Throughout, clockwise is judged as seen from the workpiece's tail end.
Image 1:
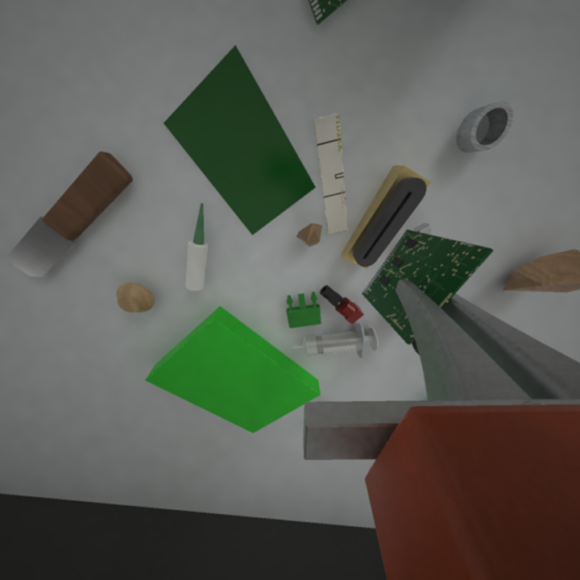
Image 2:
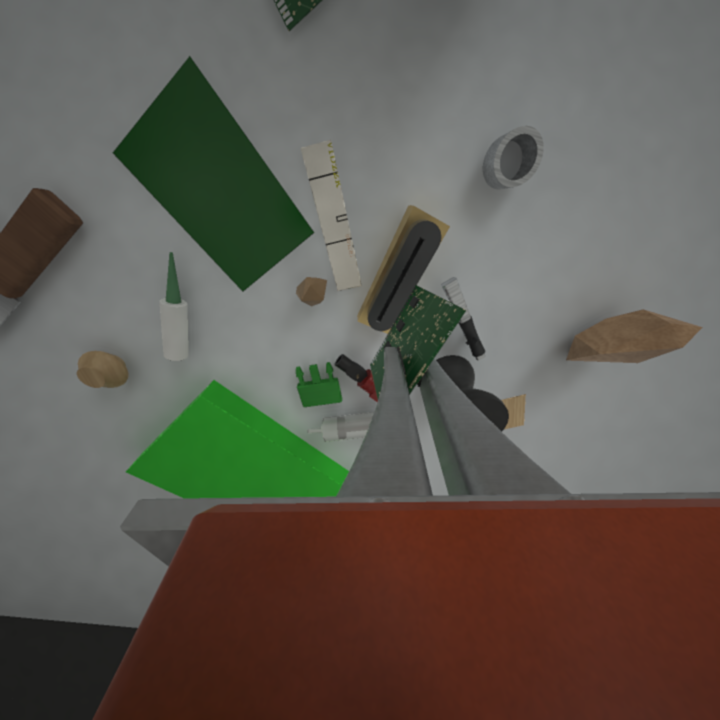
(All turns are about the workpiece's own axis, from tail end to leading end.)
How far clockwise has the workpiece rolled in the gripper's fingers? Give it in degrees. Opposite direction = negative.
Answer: 29

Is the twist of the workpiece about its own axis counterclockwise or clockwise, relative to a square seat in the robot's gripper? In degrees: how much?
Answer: clockwise, 29°
